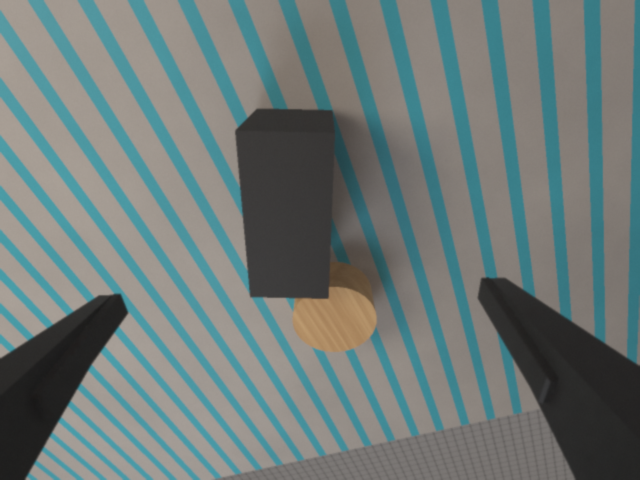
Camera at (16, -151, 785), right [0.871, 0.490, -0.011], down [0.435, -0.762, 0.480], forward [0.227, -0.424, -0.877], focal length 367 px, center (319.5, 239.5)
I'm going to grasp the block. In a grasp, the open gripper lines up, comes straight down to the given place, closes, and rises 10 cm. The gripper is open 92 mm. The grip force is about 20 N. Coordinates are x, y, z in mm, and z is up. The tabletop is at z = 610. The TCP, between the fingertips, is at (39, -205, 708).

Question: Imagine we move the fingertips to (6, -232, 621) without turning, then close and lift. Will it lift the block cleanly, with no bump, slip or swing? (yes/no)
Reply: no
